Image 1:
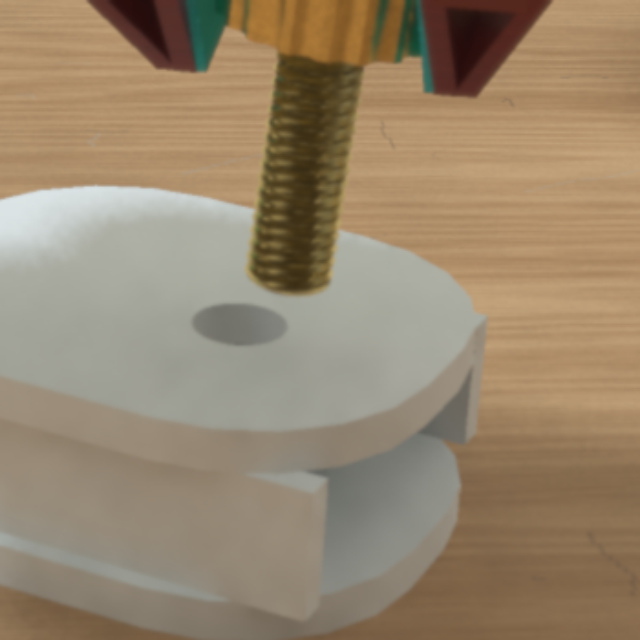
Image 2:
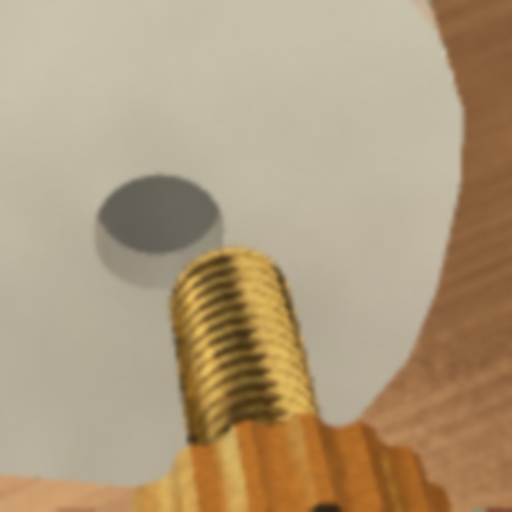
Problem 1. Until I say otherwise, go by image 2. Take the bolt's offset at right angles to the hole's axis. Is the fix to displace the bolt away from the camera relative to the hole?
No
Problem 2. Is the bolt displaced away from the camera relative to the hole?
Yes
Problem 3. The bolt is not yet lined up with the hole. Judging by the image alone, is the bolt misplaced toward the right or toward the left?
Toward the right
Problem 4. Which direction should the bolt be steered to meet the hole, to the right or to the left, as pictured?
It should be steered to the left.
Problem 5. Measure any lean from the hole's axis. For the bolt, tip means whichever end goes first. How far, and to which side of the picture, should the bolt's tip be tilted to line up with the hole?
5° to the right
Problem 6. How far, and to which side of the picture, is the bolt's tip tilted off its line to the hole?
5° to the left
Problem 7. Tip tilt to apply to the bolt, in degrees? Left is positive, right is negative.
-5°
